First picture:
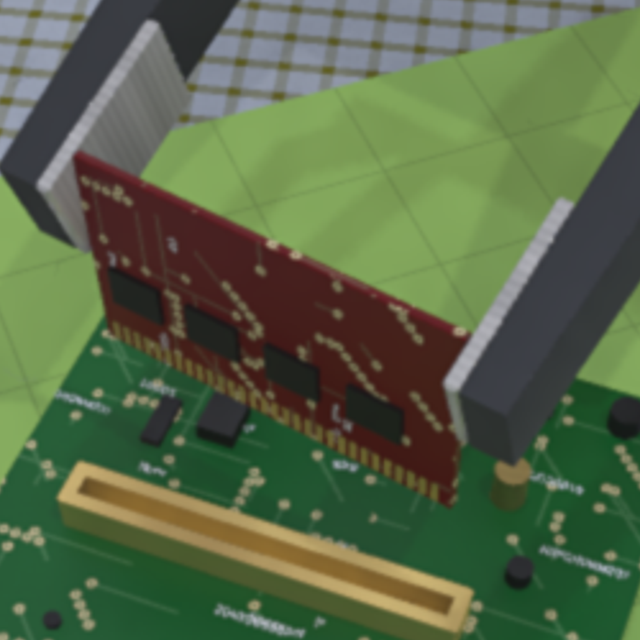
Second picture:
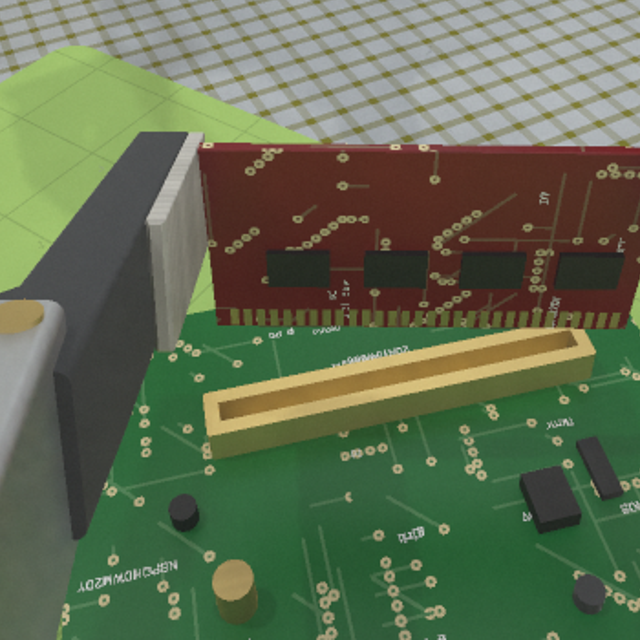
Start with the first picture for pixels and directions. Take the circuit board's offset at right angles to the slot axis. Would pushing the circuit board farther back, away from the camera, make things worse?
Yes

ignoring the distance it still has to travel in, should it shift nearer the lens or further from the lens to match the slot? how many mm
nearer the lens, 7.8 mm

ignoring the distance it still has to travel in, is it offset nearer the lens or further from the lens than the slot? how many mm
further from the lens, 7.8 mm

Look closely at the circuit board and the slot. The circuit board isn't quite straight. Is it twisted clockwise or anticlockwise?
clockwise

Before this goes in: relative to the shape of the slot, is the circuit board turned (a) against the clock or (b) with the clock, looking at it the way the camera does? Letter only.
b

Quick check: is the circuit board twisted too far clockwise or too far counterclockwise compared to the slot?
clockwise

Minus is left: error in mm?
2.7 mm

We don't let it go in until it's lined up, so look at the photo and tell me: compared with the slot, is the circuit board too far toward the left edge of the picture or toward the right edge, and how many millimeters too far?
Toward the right edge, 2.7 mm

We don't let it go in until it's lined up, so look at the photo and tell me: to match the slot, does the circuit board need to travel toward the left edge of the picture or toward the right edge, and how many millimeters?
Toward the left edge, 2.7 mm

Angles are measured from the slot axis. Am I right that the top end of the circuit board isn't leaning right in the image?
Yes

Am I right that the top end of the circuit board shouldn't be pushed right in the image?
No

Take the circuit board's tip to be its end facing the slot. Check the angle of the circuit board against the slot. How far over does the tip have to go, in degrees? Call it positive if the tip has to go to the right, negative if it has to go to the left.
-2.2°
